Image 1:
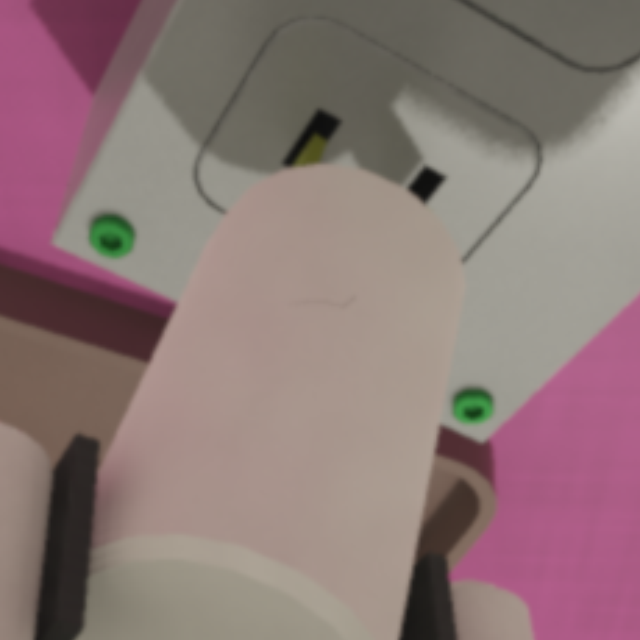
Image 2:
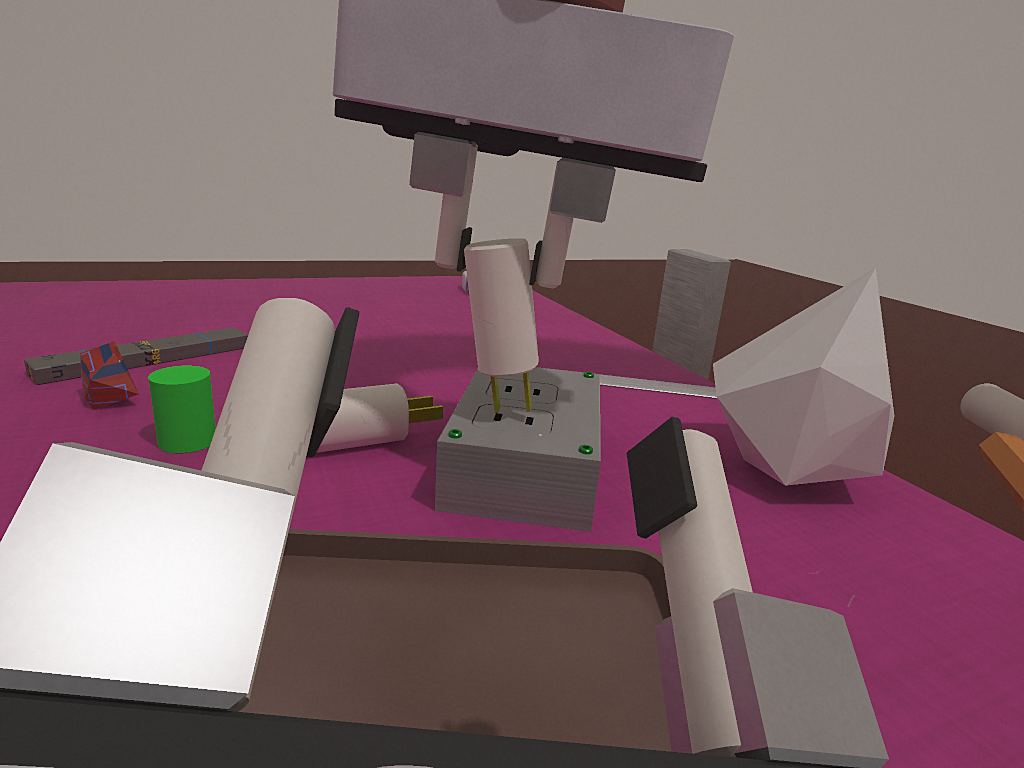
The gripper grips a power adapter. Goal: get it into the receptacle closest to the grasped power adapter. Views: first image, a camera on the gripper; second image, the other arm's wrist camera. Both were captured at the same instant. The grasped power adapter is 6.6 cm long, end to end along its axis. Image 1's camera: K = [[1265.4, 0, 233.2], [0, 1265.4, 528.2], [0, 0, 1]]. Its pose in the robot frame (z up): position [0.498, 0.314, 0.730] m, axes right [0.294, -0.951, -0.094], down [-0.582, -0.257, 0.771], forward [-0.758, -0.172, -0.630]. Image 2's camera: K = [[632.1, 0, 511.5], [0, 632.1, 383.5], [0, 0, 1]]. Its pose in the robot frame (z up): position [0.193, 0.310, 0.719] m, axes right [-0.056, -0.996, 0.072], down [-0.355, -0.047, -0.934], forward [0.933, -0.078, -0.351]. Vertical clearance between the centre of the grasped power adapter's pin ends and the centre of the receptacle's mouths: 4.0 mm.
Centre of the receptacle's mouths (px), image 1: (364, 170)
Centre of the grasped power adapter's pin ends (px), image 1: (358, 193)
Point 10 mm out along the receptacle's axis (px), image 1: (361, 230)
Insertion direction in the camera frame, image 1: [0.09, -0.77, 0.63]
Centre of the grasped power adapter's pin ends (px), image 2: (513, 410)
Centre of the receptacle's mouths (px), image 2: (513, 418)
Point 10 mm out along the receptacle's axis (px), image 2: (515, 395)
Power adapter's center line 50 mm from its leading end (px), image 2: (500, 284)
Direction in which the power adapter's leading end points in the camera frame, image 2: [0.10, 0.95, 0.30]
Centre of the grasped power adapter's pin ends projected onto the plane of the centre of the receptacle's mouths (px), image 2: (512, 419)
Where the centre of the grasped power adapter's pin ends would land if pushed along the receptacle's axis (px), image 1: (359, 170)
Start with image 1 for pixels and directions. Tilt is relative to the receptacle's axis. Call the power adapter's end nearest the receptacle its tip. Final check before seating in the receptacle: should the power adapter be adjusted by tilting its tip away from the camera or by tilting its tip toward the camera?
It should be adjusted by tilting its tip 7° toward the camera.
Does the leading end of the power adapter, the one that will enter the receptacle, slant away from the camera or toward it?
away
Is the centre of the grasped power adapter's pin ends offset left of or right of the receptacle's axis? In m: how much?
Left, 0.0005 m
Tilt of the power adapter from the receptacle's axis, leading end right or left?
Right
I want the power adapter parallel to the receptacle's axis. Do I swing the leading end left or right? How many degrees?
Left, 8°
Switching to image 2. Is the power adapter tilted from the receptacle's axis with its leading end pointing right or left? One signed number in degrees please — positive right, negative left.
10
